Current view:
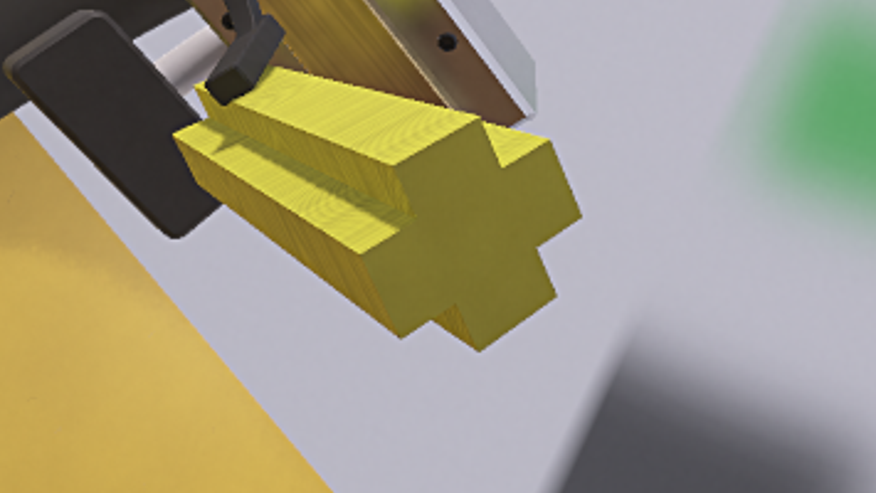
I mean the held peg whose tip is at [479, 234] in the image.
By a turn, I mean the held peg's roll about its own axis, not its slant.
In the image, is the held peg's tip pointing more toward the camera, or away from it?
Toward
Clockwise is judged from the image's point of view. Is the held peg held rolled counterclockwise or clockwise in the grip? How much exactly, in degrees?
14 degrees clockwise
